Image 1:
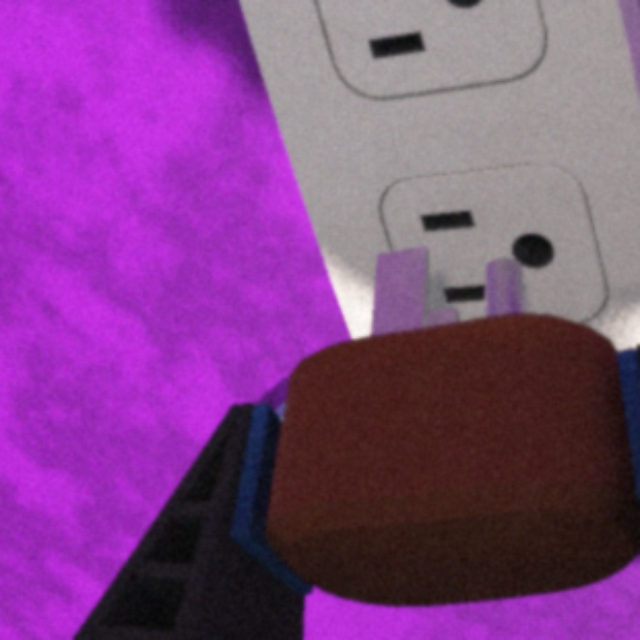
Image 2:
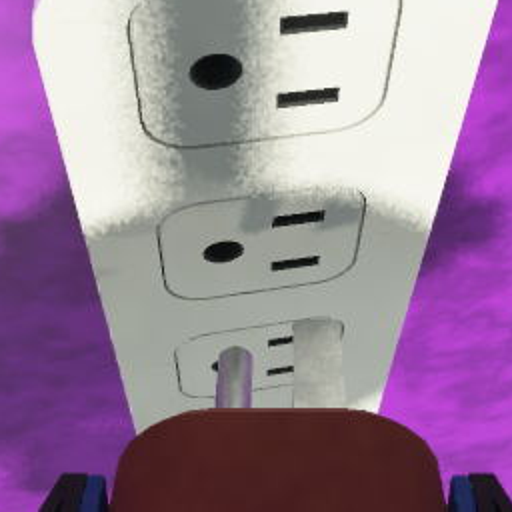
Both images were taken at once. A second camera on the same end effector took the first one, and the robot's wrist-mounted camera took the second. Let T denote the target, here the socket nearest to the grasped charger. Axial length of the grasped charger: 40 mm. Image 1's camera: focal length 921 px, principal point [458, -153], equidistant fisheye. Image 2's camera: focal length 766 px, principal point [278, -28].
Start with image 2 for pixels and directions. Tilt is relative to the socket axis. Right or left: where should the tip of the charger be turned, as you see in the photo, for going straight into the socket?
left
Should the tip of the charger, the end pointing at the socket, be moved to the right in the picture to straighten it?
No
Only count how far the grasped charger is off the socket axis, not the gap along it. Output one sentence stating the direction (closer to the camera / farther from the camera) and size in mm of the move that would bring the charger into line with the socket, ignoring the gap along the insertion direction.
Move it 5.5 mm closer to the camera.
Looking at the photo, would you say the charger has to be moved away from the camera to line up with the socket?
No
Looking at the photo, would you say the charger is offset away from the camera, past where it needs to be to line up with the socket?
Yes
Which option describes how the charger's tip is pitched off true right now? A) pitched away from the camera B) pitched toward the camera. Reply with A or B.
A
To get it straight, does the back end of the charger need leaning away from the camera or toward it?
Away from the camera
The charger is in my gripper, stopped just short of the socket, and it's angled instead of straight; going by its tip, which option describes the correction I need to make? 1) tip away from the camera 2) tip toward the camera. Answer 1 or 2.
2
